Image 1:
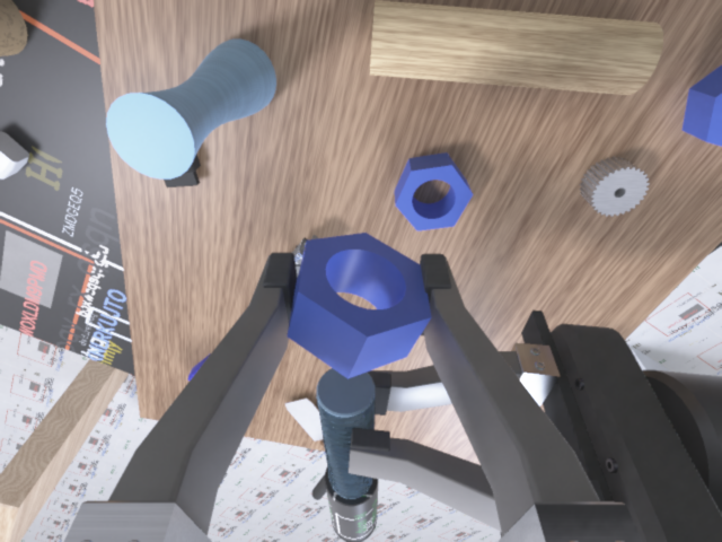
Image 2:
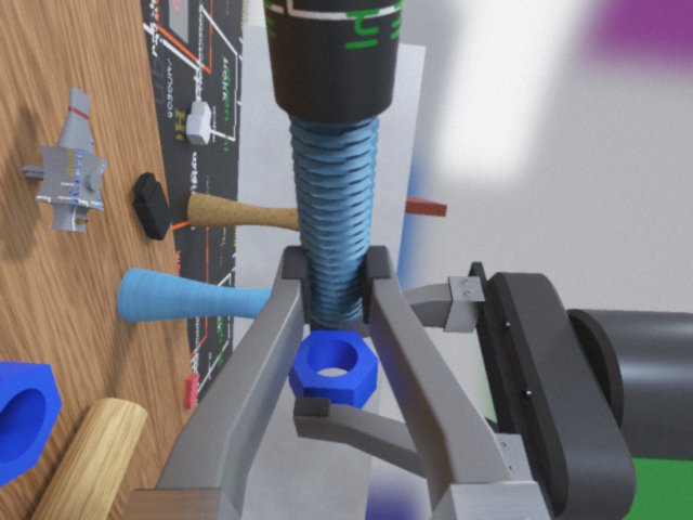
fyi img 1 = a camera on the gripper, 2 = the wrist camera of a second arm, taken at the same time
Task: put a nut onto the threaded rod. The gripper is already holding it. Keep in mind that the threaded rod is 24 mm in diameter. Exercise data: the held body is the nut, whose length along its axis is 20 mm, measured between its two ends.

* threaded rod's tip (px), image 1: (345, 388)
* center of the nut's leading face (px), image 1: (349, 320)
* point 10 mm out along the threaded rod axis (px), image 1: (344, 373)
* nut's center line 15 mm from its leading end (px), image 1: (361, 289)
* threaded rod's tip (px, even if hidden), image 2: (335, 304)
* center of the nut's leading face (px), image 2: (332, 356)
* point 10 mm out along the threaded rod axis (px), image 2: (335, 318)
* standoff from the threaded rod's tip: 38 mm
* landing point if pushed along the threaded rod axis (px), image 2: (331, 309)
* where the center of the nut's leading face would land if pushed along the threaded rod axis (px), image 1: (352, 384)

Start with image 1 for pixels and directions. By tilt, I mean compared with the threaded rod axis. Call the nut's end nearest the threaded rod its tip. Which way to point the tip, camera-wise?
Toward the camera.

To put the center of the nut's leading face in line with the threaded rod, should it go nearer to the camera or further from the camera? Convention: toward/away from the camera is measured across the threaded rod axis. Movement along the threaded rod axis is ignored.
nearer

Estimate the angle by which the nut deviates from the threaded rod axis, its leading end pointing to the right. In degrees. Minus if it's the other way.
-17

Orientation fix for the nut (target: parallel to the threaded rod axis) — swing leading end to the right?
yes
